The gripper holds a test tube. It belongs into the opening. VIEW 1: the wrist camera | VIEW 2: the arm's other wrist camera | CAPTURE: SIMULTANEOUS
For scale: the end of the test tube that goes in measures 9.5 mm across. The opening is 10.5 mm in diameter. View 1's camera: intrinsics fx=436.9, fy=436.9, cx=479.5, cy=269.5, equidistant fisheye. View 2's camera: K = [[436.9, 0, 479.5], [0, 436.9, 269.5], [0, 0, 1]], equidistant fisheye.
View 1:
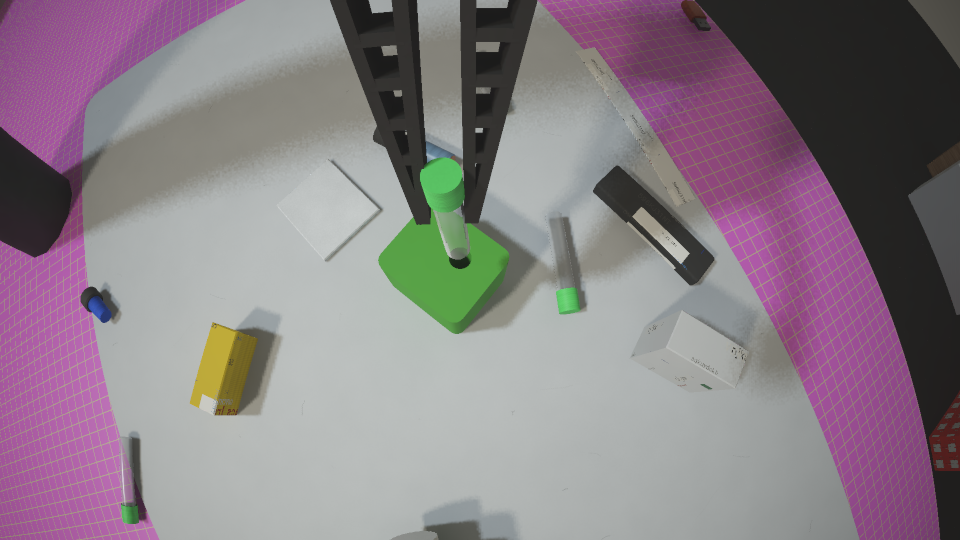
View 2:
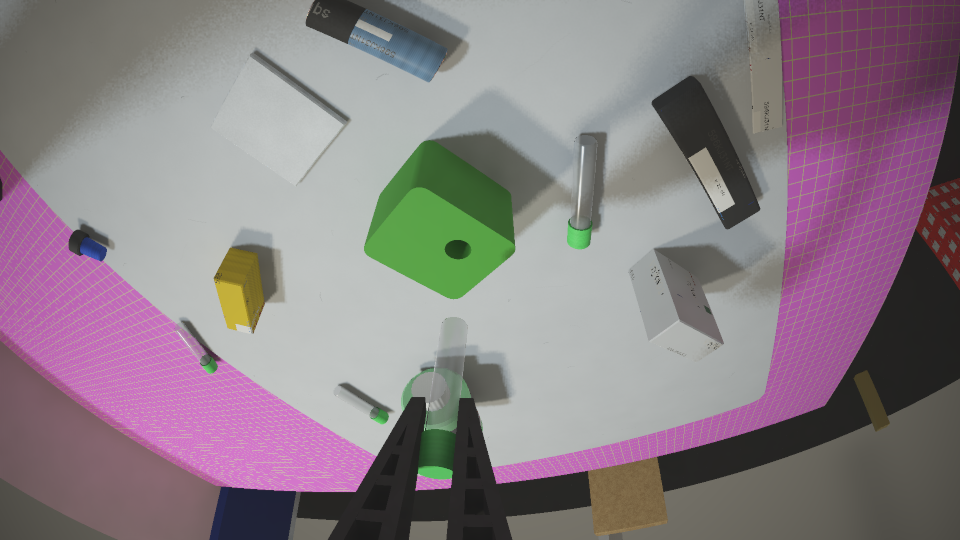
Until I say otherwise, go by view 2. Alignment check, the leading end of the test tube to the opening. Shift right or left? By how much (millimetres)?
0.4 mm left

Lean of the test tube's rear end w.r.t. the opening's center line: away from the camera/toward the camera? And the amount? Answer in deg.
1° toward

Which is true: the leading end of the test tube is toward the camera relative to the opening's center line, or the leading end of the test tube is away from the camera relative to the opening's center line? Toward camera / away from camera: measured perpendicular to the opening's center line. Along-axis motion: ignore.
Away

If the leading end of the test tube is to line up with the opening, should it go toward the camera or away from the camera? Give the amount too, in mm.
6.7 mm toward

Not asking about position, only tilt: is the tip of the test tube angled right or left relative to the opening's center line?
Right

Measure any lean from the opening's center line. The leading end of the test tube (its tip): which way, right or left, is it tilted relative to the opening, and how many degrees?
Right, 3°
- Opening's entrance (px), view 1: (460, 258)
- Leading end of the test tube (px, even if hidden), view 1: (458, 248)
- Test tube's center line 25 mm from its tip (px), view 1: (451, 221)
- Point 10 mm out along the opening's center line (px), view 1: (459, 250)
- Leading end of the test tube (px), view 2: (454, 324)
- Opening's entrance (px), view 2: (458, 249)
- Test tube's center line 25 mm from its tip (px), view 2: (446, 384)
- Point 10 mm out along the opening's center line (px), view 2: (456, 267)
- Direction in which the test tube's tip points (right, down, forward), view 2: [0.07, -0.69, 0.72]
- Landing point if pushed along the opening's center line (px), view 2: (458, 261)
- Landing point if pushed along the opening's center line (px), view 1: (460, 272)
